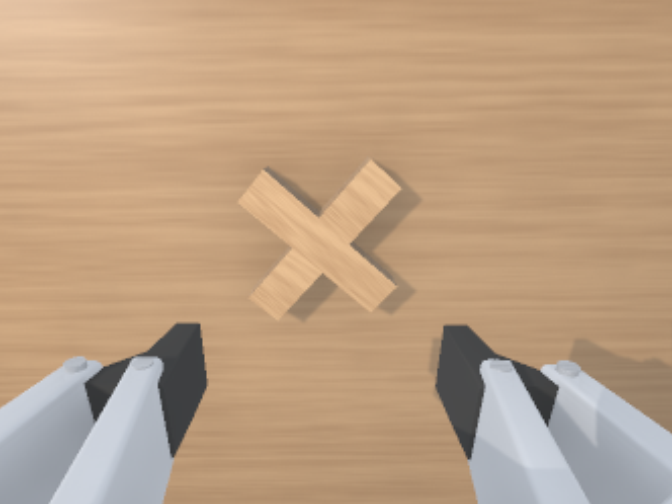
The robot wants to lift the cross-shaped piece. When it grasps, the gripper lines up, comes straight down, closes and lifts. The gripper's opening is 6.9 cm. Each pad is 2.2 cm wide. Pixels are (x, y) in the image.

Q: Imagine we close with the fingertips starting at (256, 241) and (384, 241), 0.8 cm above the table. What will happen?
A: It's held firmly, and lifts cleanly.
